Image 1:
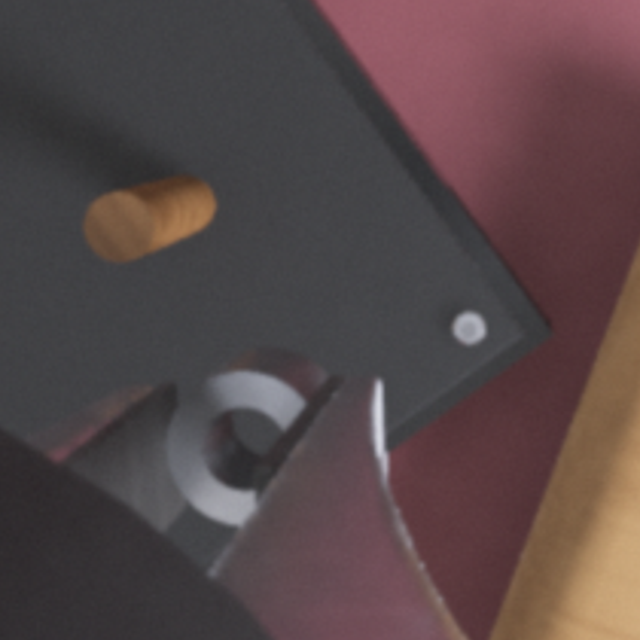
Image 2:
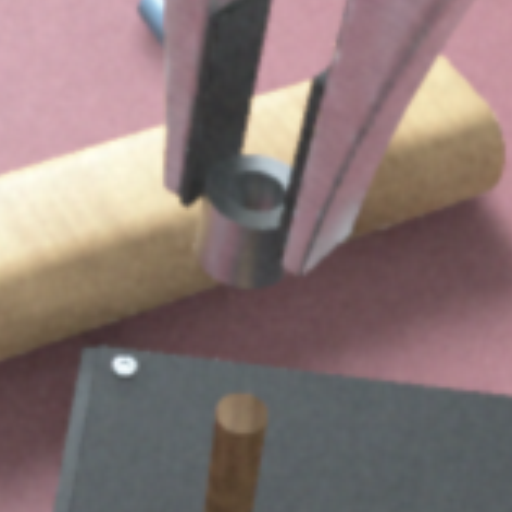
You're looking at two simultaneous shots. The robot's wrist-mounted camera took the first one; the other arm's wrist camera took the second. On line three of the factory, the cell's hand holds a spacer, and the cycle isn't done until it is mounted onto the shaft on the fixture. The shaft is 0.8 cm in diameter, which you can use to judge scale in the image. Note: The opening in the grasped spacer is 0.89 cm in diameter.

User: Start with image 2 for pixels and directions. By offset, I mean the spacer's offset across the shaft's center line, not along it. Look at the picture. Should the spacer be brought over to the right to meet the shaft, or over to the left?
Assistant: right
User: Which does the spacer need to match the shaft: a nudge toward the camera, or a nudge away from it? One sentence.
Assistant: It needs a nudge toward the camera.
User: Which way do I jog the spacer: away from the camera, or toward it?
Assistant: toward
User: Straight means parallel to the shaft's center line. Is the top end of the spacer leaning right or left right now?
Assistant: Right
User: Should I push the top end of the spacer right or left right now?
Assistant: Left
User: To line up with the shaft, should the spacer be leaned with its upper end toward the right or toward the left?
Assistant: Its upper end should be leaned toward the left.
